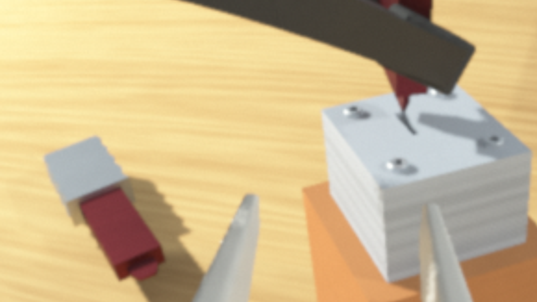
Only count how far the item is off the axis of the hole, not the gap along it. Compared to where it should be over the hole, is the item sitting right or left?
left
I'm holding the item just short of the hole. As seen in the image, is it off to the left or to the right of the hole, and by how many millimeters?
To the left, 1.6 mm
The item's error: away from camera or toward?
Away from the camera.
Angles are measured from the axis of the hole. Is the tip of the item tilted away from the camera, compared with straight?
Yes
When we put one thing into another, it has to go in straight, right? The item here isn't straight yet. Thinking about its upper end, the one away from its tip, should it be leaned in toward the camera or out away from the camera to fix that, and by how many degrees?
Out away from the camera, 10 degrees.
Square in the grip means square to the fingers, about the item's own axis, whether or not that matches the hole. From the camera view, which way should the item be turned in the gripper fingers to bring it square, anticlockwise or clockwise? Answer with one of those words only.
anticlockwise
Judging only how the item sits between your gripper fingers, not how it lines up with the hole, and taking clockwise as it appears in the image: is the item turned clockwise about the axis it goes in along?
Yes
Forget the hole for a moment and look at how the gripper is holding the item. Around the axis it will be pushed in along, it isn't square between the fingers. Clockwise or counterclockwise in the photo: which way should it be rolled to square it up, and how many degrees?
counterclockwise, 12 degrees
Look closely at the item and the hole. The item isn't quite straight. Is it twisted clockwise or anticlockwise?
clockwise
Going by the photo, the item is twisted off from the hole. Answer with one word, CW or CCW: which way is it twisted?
CW
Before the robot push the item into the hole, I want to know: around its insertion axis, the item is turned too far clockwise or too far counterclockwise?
Too far clockwise
